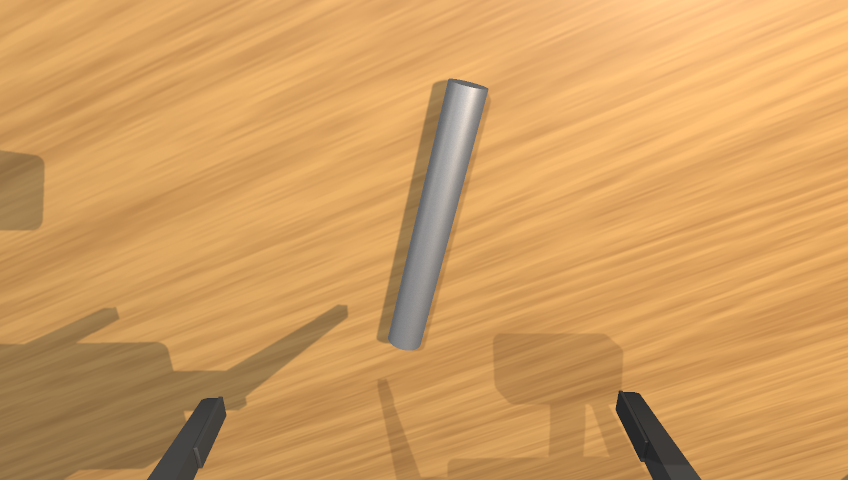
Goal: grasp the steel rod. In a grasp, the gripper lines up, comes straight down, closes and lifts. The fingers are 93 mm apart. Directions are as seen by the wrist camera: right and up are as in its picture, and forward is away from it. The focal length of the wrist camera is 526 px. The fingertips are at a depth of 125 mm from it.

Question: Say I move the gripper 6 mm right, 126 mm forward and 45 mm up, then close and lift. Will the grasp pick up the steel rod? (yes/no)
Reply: yes
